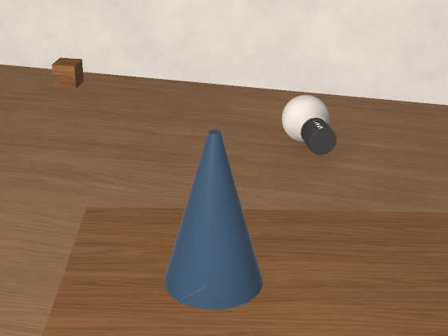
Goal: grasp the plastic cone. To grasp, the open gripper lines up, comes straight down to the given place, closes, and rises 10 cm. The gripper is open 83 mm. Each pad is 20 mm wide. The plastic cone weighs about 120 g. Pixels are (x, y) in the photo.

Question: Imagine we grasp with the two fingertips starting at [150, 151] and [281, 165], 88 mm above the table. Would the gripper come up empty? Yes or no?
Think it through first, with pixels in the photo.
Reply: Way in: clear.
The fingers overlap it by 19 mm from their tips.
Width at the pads: 17 mm
Once gripped, the pads press on it about 15° from head-on.
Weight: about 120 g
Center of mass: [213, 241], 1 mm horizontally from the middle of where it's gripped
The pads can hold that.
Answer: No
